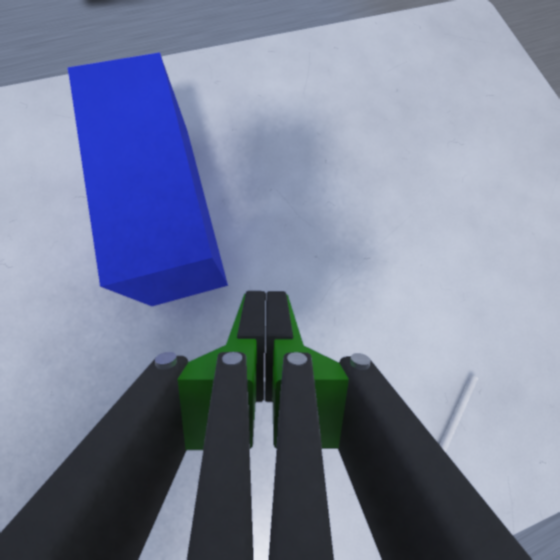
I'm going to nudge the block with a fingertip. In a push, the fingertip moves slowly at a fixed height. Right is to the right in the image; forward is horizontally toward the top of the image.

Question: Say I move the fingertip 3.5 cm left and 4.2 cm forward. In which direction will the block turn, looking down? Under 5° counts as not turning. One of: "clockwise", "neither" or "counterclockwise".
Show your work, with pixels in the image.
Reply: The push goes from (265, 318) to (187, 223).
In the image, it goes mostly up.
The center of mass is at (155, 187). Projected to the push's height, it's at (139, 162).
The push's line passes through the center of mass.
Pushing up, through the center of mass, slides it with almost no turn.
Answer: neither

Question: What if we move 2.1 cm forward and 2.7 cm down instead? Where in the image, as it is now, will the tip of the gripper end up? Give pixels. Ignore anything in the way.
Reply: (266, 283)

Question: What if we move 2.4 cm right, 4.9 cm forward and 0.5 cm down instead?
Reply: (316, 217)
